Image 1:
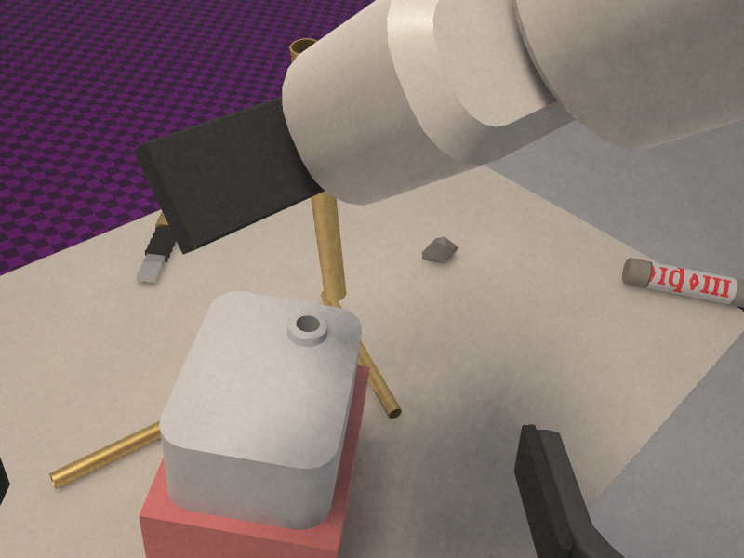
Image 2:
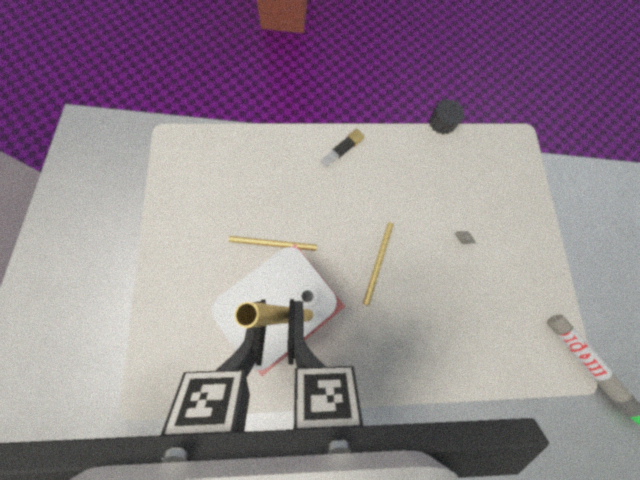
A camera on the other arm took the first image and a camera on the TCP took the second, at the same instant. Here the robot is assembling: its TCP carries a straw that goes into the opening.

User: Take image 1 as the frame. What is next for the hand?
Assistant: Tilt the straw's top 8.7° right and 7.7° to the far side, pivoting on its lower end. Move the straw 8.0 mm left and 8.3 mm to the far side. Then guide it straight in.
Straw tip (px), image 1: [335, 293]
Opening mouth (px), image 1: [307, 323]
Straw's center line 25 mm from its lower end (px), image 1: [328, 236]
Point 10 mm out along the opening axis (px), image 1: [309, 302]
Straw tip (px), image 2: [307, 315]
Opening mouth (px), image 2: [307, 296]
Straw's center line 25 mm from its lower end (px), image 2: [297, 315]
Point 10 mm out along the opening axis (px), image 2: [307, 295]
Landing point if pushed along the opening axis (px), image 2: [307, 314]
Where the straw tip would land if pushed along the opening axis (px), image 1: [330, 343]
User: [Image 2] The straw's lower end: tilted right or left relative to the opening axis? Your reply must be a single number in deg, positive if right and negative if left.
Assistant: 11.5
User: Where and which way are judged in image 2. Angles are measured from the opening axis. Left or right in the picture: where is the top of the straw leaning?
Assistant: Left
